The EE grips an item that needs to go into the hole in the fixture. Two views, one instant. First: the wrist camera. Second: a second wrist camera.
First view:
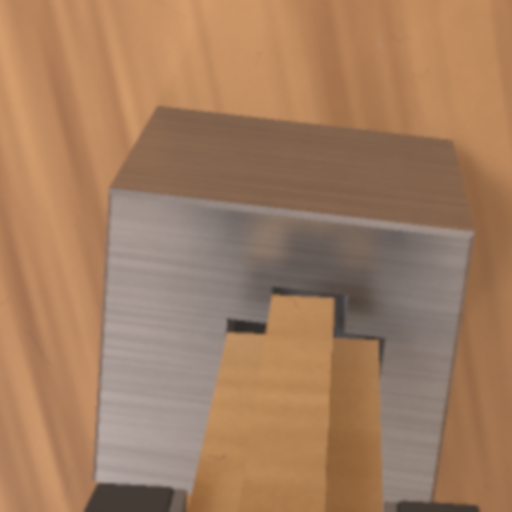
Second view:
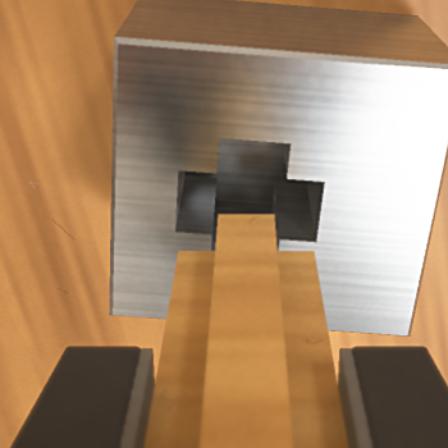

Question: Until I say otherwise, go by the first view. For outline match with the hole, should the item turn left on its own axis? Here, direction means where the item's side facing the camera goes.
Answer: no
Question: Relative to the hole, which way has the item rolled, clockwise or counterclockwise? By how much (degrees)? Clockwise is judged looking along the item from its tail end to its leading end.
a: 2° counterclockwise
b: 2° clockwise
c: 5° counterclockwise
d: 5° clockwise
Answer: c
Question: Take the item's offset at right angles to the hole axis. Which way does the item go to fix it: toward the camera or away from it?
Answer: Away from the camera, 6.2 mm.
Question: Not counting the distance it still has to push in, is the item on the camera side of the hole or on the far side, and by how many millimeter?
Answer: On the camera side, 6.2 mm.
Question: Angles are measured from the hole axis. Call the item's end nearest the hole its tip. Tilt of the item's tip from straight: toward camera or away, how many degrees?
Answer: Toward, 2°
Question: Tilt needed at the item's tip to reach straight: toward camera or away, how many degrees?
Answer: Away, 2°
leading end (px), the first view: x=302, y=360
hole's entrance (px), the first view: x=302, y=361
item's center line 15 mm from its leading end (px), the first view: x=294, y=446
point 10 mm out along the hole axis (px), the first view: x=297, y=410
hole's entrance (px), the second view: x=248, y=207
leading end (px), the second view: x=246, y=272
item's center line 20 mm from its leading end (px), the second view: x=246, y=361
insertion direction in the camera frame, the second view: [0.00, -0.37, 0.93]
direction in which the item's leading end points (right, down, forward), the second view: [0.00, -0.34, 0.94]
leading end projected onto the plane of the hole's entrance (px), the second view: x=246, y=242
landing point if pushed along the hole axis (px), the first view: x=306, y=322
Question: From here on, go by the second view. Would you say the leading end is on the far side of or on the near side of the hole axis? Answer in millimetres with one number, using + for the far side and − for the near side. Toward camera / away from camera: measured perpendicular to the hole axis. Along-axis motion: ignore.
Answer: +6.2
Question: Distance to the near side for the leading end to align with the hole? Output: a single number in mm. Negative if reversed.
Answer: +6.2
